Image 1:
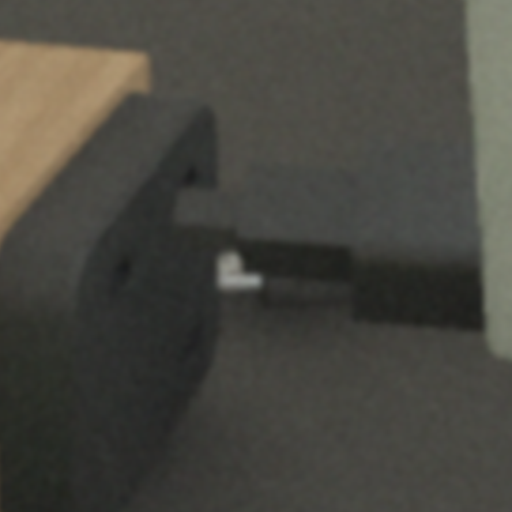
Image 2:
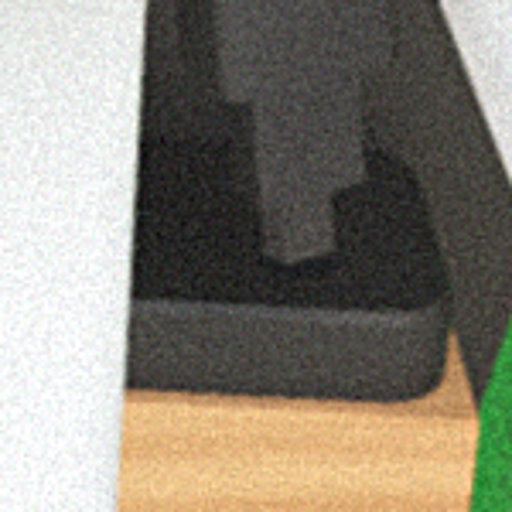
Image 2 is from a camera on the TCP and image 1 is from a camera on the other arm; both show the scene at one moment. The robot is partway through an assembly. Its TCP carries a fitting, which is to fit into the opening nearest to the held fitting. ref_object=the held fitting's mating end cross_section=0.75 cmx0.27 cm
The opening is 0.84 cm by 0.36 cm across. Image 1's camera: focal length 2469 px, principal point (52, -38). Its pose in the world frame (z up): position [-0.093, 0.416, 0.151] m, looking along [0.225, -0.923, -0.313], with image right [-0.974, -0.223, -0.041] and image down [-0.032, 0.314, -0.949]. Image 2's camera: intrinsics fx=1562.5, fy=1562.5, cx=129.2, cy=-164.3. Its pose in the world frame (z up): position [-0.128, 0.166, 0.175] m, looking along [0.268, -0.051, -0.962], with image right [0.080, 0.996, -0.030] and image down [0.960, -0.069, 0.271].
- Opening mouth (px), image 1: (120, 275)
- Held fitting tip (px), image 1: (177, 212)
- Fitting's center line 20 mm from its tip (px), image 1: (360, 227)
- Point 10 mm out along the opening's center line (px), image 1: (206, 285)
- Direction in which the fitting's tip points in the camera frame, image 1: [-0.98, -0.06, 0.20]
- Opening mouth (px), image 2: (299, 267)
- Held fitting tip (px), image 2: (305, 251)
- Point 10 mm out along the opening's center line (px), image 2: (306, 180)
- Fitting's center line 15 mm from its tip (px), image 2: (293, 109)
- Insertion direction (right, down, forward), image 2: [-0.04, 0.96, 0.27]
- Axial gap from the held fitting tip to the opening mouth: 6.6 mm
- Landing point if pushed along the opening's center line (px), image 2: (300, 311)
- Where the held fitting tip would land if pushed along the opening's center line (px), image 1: (119, 206)
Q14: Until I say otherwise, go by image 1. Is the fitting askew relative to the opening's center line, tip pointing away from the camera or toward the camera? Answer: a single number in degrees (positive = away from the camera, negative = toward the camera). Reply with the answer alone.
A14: -8
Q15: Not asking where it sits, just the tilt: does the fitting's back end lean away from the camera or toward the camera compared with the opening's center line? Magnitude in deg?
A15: 8° away
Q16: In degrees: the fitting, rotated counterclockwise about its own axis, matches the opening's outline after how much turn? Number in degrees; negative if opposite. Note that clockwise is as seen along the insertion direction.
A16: -24
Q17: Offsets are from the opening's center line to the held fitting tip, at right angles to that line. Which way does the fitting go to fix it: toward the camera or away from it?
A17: Away from the camera, 3.1 mm.
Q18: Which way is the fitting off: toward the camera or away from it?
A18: Toward the camera, 3.1 mm.
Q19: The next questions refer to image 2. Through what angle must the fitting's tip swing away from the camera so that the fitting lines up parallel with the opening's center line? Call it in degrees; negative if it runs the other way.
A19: 1
